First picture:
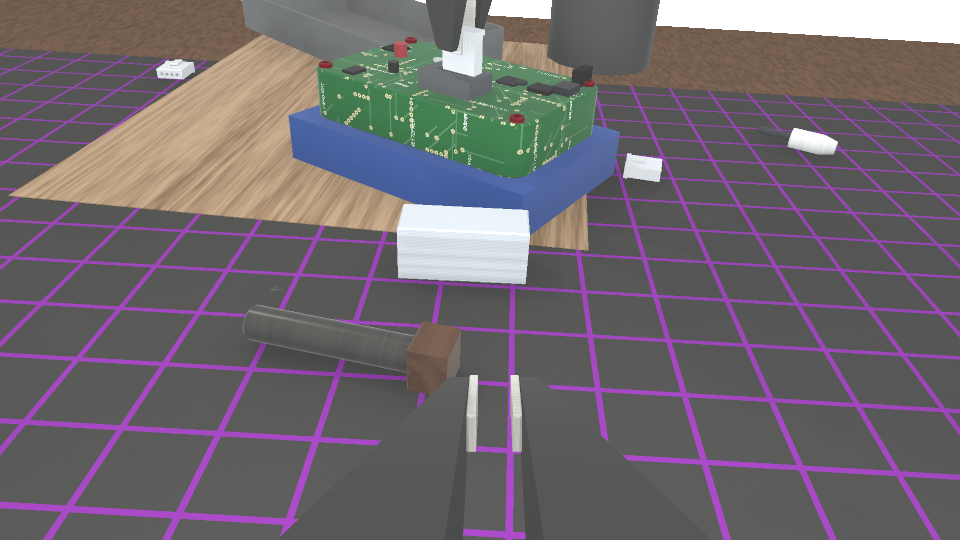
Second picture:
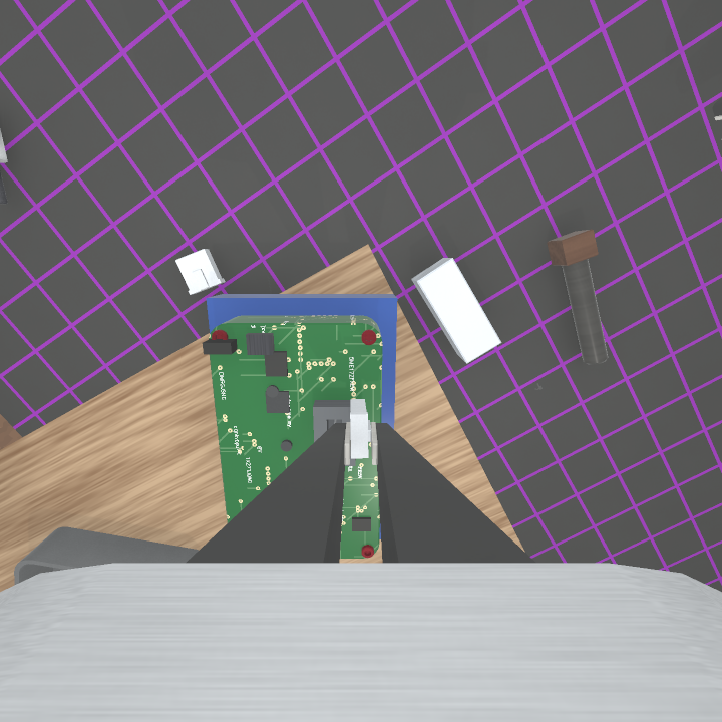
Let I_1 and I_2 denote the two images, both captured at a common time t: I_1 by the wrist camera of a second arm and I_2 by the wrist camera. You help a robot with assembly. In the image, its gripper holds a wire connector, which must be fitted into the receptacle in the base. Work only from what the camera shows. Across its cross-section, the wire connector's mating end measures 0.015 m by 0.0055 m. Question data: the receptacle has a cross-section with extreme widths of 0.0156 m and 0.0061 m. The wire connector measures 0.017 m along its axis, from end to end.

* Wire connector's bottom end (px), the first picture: (462, 71)
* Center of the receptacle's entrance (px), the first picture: (454, 70)
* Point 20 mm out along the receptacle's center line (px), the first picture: (456, 20)
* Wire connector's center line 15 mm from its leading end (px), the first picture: (462, 32)
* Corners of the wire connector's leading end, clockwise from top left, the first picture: (442, 69), (451, 65), (482, 73), (474, 77)
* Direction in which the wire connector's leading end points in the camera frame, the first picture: [-0.03, 0.83, 0.56]
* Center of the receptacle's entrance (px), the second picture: (334, 437)
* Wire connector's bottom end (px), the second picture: (357, 417)
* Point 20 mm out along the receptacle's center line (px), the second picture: (330, 463)
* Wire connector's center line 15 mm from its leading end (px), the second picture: (359, 434)
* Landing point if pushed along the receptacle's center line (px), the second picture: (357, 413)
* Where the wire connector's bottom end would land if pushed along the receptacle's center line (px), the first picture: (462, 81)
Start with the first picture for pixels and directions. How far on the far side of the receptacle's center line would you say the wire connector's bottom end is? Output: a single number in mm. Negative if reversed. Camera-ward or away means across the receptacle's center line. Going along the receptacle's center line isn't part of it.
-14
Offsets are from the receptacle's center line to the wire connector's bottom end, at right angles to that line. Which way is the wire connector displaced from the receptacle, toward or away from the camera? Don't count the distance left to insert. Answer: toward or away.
toward
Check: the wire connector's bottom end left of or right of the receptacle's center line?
Right
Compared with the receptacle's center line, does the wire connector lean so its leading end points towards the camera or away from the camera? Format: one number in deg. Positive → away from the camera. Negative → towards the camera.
2
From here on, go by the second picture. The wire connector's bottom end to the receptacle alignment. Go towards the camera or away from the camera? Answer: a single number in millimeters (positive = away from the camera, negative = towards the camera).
11
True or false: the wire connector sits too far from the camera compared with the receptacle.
False
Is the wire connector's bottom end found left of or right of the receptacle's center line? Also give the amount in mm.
Right, 8 mm
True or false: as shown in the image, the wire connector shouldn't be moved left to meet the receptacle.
False
